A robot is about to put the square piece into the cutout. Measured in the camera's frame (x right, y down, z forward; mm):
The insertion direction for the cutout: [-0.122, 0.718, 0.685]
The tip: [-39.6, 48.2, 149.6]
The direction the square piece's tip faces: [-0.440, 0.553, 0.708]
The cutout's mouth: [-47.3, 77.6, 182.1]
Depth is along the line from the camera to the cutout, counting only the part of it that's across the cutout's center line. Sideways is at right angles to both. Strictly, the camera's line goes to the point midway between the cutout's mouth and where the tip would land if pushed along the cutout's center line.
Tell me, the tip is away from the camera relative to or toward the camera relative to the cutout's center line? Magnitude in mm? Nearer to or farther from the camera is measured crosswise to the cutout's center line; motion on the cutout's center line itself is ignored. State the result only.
toward, 3.7 mm
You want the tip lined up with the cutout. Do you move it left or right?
left
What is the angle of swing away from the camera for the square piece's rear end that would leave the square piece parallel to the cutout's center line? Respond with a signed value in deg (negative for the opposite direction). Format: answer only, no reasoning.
13
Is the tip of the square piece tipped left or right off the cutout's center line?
left
